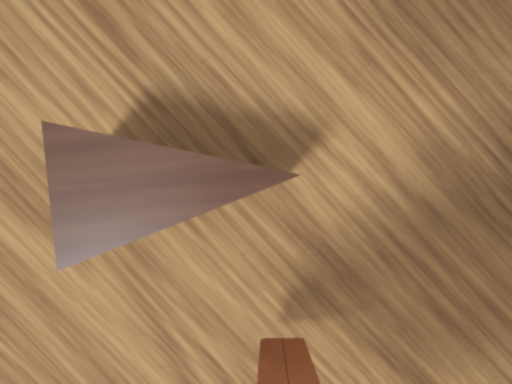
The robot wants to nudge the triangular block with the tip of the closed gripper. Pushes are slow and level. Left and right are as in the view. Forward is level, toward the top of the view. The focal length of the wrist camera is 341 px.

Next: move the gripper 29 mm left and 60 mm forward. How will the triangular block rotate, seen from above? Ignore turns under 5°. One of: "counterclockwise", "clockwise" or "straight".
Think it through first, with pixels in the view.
The push goes from (281, 346) to (193, 170).
In the view, it goes mostly up.
The center of mass is at (155, 187).
The push's line passes right of the center of mass.
Pushing up, right of the center of mass, turns it counterclockwise.
Answer: counterclockwise
